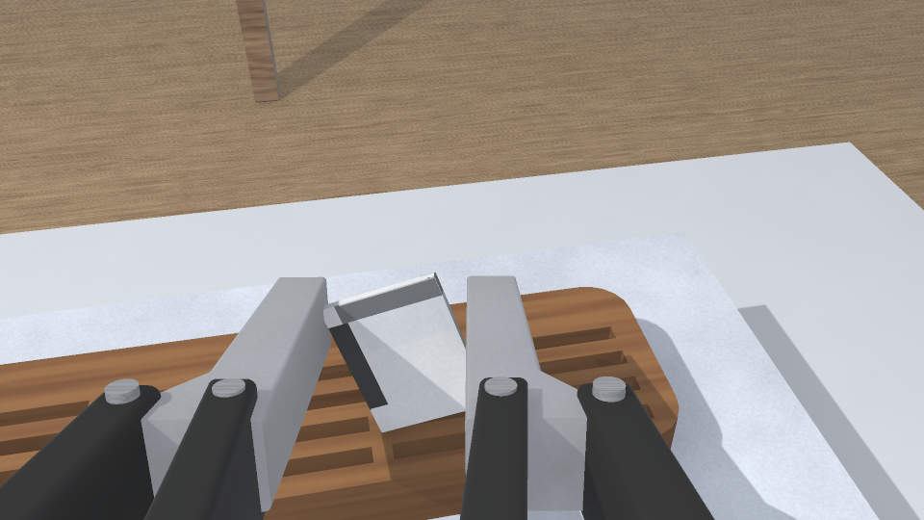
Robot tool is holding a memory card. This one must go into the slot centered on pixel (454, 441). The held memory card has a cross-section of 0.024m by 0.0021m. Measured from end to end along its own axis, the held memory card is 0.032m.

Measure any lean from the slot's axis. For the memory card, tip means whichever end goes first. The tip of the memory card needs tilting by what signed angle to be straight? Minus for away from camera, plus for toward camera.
-11.9°
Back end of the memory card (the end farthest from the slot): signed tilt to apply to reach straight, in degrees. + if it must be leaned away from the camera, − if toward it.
-11.9°
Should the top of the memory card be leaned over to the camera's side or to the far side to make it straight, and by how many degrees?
To the camera's side, 11.9 degrees.
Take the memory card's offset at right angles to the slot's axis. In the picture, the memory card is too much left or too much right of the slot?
Too much left
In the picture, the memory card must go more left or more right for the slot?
More right
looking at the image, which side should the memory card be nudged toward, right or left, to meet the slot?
right
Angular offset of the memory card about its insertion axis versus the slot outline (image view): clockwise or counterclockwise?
clockwise
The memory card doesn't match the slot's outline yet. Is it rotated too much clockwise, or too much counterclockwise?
It's rotated too much clockwise.
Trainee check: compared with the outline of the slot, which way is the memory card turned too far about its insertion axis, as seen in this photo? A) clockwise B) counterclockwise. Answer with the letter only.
A
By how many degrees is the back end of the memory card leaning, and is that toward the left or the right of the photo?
18.4°, toward the left.
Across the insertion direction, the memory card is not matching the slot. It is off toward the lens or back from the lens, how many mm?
Back from the lens, 3.6 mm.
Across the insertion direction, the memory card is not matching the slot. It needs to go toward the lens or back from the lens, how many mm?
Toward the lens, 3.6 mm.
